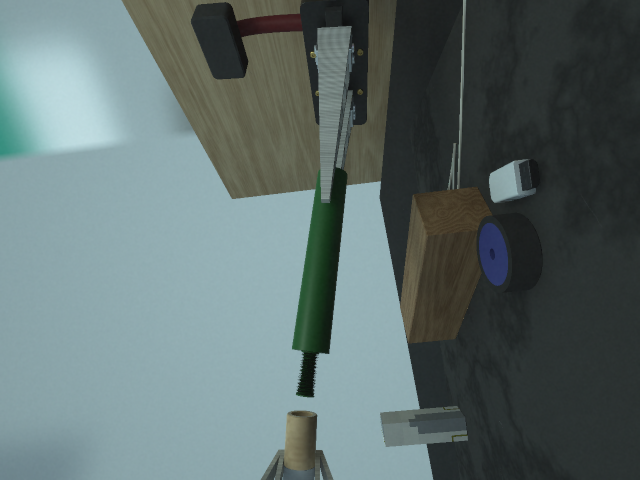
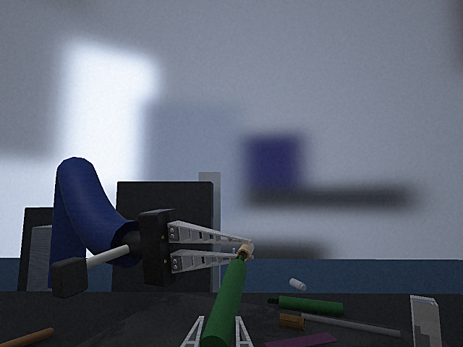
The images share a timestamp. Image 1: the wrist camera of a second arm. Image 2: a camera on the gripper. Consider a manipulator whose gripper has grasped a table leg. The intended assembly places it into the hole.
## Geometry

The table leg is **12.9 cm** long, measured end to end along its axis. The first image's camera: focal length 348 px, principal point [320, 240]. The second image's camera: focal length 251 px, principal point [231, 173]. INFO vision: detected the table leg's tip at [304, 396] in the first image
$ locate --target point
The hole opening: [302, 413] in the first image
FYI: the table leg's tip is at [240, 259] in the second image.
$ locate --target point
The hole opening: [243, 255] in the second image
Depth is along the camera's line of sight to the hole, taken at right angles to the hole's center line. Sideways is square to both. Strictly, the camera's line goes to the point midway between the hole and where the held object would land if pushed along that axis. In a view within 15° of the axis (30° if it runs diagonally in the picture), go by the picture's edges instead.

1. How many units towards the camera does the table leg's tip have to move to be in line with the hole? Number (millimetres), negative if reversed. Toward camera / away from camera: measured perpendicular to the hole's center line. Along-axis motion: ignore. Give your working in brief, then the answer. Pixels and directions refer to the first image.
The first image: leading end at [304, 396], hole at [302, 413]
The second image: leading end at [240, 259], hole at [243, 255]
Let g be the gap along the axis, d the offset away from the first image's camera, and s the offset to the right in the first image
s ≈ 1.0 mm
In the first image it looks 8.1 mm out along the axis: 0.98 g + 0.21 d = 8.1
In the second image it looks -0.7 mm across the axis (right is positive): 0.78 d + 0.62 s = -0.7
Solving: g = 8.6 mm, d = -1.7 mm
Answer: -1.7

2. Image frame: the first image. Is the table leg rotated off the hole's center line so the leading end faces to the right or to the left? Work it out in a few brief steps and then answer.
Leading end at [304, 396]
50 mm back along its center line: [317, 299]
If it were straight, that would be at [309, 297]
The difference has a component of 7.4 px to the right
At about 1.81 px/mm, that's 7.4 / 1.81 = 4.1 mm
Its rear end leans asin(4.1 / 50) = 5° that way, so its leading end points to the left
Answer: left

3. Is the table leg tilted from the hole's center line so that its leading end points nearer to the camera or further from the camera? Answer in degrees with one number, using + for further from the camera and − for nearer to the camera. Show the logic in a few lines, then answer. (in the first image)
If it were straight, the table leg would be seen about 80° from end-on
It's seen about 85° from end-on
Its rear end leans 85 - 80 = 5° further from the camera, so its leading end points nearer to the camera
Answer: -5
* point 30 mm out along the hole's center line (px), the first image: [305, 352]
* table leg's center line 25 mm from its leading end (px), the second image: [237, 269]
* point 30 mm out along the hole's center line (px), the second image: [237, 265]
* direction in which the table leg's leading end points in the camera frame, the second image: [0.16, -0.10, 0.98]
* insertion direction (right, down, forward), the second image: [0.25, -0.03, 0.97]
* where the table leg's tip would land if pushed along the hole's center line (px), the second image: [241, 256]
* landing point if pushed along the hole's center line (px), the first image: [303, 414]
